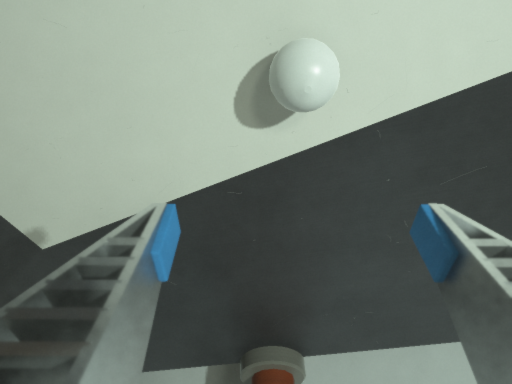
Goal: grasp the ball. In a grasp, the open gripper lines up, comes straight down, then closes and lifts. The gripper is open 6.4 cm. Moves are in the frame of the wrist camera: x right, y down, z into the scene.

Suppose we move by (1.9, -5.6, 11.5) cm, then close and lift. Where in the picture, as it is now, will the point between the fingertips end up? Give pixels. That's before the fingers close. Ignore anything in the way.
(303, 112)

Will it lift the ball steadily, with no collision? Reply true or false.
false

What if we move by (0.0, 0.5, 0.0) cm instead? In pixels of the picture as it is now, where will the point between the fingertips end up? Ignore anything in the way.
(295, 235)

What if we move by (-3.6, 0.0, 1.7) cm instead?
(178, 213)
